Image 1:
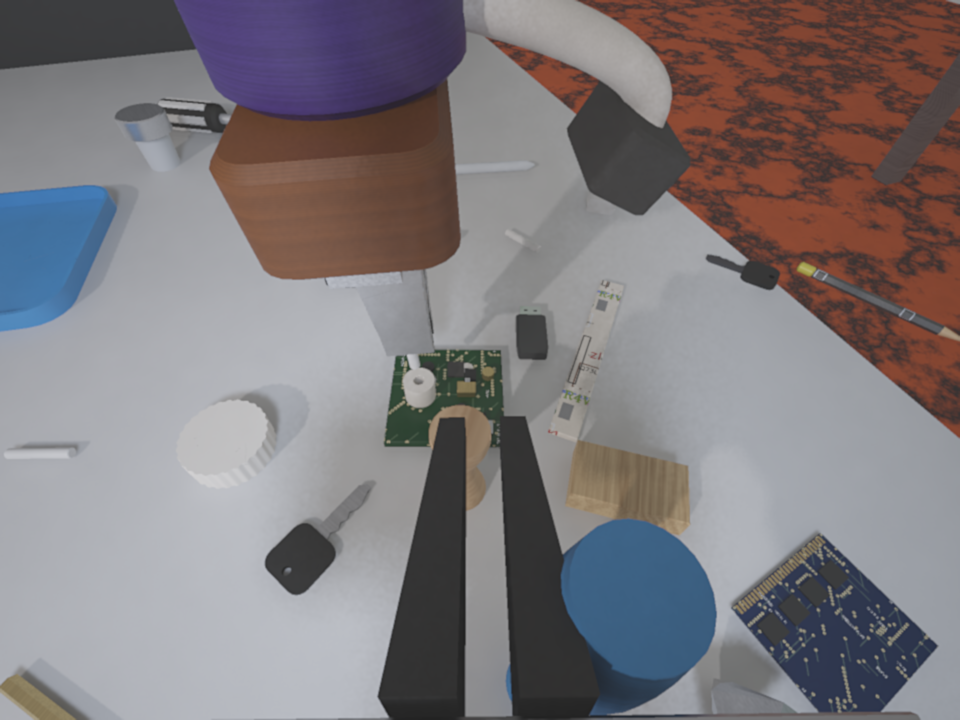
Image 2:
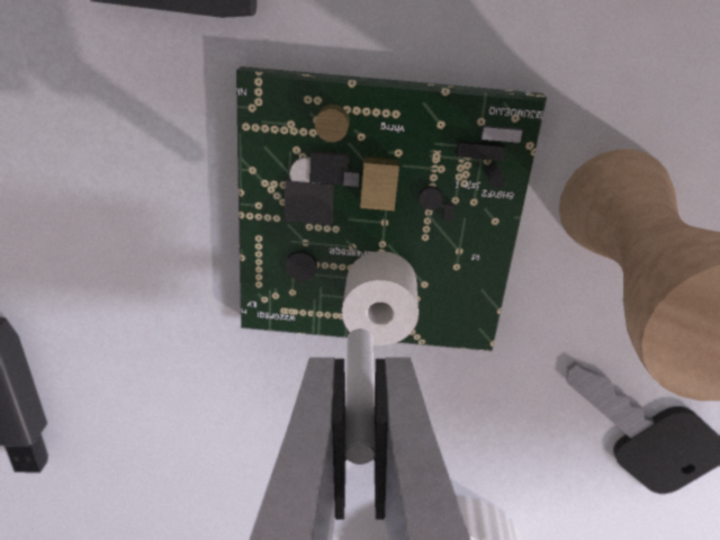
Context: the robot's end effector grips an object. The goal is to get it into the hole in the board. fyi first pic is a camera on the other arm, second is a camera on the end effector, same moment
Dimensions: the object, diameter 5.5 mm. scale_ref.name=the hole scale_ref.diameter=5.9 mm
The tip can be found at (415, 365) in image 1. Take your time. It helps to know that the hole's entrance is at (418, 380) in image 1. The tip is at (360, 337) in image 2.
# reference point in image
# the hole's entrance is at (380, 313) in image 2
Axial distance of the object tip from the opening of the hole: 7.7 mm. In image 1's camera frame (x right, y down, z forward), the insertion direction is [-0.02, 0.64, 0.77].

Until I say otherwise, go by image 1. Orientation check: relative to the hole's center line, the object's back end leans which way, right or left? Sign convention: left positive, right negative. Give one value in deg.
3.7
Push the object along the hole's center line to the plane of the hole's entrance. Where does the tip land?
(416, 374)
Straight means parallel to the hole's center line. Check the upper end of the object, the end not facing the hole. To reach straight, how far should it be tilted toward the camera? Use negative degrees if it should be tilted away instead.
-2.5°
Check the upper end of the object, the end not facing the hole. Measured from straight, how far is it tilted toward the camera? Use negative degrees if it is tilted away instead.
2.5°
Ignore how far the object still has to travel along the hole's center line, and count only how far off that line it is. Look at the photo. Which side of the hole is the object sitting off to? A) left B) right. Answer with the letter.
A
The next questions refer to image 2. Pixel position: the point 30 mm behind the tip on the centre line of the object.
(360, 445)
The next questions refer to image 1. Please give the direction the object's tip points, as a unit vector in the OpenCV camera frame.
[0.04, 0.59, 0.81]
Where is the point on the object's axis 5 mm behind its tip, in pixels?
(413, 360)
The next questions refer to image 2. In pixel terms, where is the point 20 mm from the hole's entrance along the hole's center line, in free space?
(377, 368)
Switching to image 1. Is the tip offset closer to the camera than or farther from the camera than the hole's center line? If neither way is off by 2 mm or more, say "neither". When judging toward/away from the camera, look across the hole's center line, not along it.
Farther
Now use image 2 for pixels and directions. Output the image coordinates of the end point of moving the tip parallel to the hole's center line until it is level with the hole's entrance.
(361, 318)
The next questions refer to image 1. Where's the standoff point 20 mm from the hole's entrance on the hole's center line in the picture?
(415, 356)
